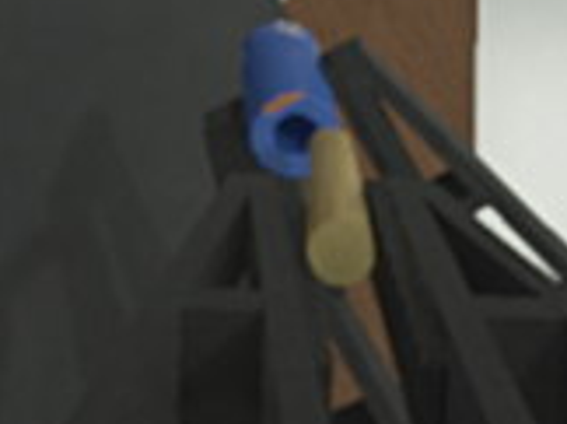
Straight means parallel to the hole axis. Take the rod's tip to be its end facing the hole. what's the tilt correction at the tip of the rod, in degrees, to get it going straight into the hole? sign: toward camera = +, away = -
+18°

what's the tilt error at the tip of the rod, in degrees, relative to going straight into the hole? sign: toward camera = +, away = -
-18°

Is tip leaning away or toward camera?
away

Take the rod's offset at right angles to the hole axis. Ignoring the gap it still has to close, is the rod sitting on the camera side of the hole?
Yes

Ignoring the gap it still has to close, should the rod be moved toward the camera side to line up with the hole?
No

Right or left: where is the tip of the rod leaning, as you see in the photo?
right

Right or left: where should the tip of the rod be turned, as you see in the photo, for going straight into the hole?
left

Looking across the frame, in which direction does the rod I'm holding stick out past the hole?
To the right.

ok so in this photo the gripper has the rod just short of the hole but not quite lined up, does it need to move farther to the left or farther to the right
farther to the left

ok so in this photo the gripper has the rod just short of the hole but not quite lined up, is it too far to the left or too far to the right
too far to the right
